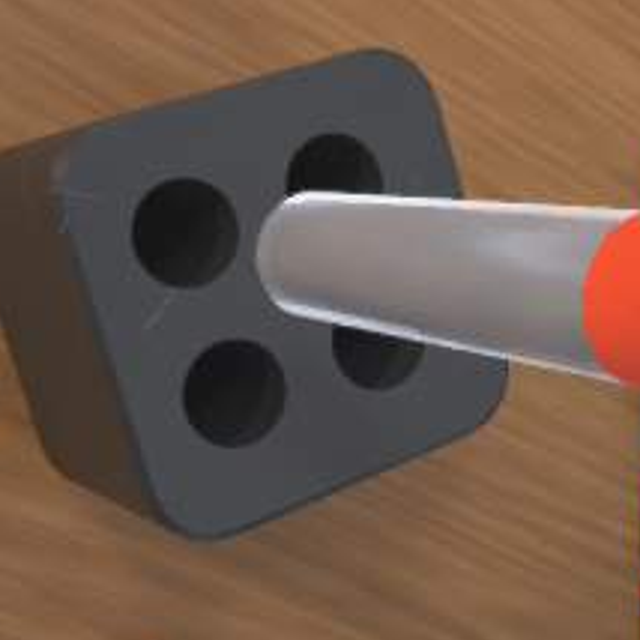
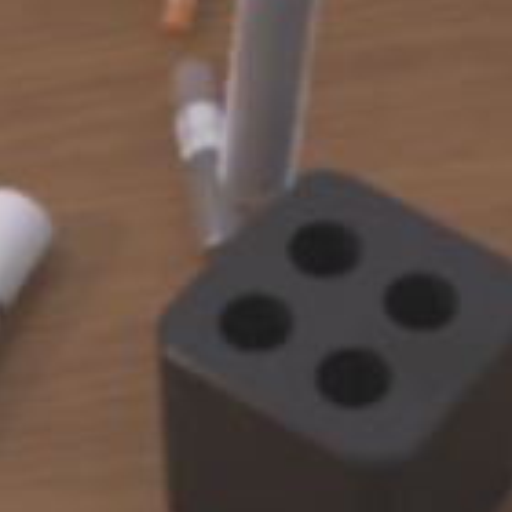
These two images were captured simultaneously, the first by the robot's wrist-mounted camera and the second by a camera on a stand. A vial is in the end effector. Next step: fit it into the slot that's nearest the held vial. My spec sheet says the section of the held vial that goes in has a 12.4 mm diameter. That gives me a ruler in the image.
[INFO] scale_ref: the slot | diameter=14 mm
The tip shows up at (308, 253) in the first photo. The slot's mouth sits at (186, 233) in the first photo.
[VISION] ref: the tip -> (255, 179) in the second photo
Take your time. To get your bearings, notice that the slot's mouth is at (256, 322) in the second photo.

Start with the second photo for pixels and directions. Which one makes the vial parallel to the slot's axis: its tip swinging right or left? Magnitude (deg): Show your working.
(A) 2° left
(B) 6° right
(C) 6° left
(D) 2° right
Tip at (255, 179)
30 mm back along its center line: (271, 56)
If it were straight, that would be at (253, 54)
The difference has a component of 18.0 px right
At about 6.24 px/mm, that's 18.0 / 6.24 = 2.9 mm
Its back end leans asin(2.9 / 30) = 6° that way, so its tip points left
=> B
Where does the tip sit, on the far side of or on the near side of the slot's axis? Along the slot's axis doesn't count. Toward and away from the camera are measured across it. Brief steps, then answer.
The second photo: tip at (255, 179), slot at (256, 322)
The first photo: tip at (308, 253), slot at (186, 233)
Let g be the gap along the axis, d the offset away from the second photo's camera, and s the offset to the right in the second photo
s ≈ 0.3 mm
In the second photo it looks 24.1 mm out along the axis: 0.63 g + 0.78 d = 24.1
In the first photo it looks 2.6 mm across the axis (down is positive): -0.79 d + 0.62 s = 2.6
Solving: g = 42.0 mm, d = -3.1 mm
=> near side
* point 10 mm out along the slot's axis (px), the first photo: (213, 232)
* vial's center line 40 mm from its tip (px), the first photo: (547, 285)
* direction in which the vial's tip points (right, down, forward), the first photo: [-0.56, -0.07, 0.83]
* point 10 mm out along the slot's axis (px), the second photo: (255, 287)
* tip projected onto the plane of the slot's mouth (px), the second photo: (258, 336)
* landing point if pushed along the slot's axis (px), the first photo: (174, 254)
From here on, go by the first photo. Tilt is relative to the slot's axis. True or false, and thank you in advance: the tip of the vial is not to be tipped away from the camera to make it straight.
False
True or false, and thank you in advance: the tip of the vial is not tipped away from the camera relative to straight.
True
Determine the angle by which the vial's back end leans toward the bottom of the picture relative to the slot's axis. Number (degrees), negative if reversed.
+4
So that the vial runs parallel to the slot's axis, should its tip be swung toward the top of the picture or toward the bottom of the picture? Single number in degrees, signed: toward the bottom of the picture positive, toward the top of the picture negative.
+4
